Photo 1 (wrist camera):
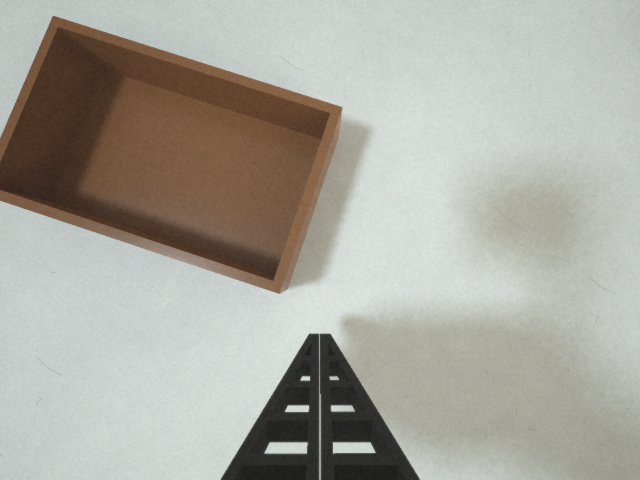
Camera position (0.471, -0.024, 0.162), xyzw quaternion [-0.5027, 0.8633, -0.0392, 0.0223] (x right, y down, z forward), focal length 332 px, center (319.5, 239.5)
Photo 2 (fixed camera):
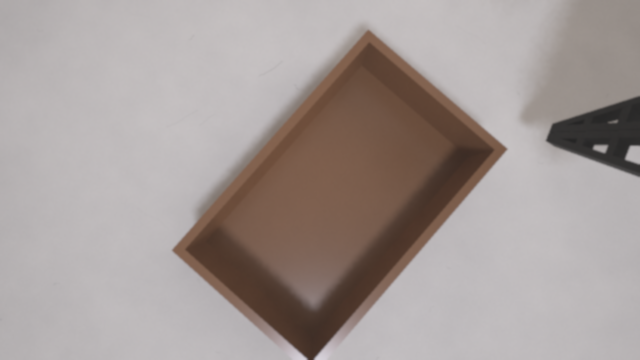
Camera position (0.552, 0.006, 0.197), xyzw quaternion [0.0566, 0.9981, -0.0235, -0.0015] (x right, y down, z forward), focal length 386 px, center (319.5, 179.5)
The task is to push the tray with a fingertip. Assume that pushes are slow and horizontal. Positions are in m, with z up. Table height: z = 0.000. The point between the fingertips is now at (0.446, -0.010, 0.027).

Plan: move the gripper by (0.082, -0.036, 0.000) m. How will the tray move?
It slides, and turns counterclockwise by about 15° (seen from above).

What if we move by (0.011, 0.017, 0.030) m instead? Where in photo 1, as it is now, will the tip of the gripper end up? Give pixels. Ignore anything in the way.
(256, 356)
